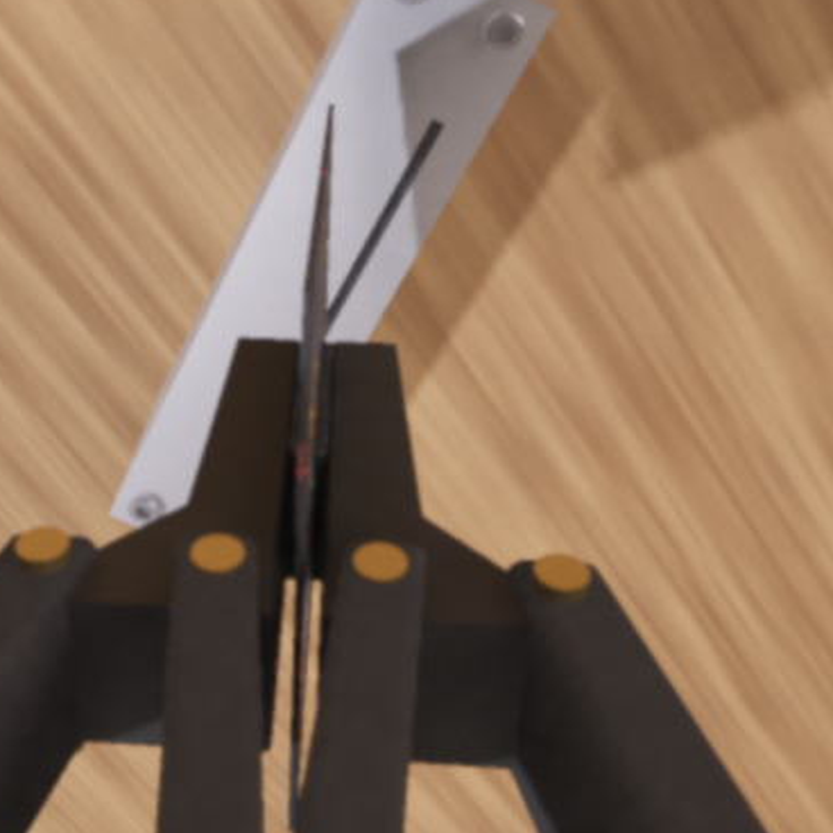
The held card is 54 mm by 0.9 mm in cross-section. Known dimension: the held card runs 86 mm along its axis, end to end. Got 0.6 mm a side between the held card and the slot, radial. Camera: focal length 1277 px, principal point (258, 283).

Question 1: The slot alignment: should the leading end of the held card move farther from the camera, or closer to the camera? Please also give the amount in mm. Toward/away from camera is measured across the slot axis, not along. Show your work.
Leading end at (325, 281), slot at (360, 262)
Gap along the axis ≈ 16.4 mm
Pushed straight in, it lands at (337, 233)
Its miss has a component of 23.0 px closer to the camera
Scale that way ≈ 5.44 px/mm
Offset = 23.0 / 5.44 = 4.2 mm
Answer: 4.2 mm farther
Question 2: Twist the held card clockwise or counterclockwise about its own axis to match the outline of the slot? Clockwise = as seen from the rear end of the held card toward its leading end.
clockwise
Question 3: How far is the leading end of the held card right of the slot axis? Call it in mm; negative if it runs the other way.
-4.8
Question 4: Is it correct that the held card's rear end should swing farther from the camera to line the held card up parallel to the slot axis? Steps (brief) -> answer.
If it were straight, the held card would be seen about 29° from end-on
It's seen about 18° from end-on
Its rear end leans 29 - 18 = 11° closer to the camera, so its leading end points farther from the camera
Answer: yes
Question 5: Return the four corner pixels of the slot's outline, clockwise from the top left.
(431, 119), (444, 125), (298, 387), (287, 382)
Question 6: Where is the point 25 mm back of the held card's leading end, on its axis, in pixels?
(320, 338)
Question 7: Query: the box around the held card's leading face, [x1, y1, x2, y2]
[317, 113, 334, 435]
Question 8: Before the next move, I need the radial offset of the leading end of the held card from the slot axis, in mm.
6.4
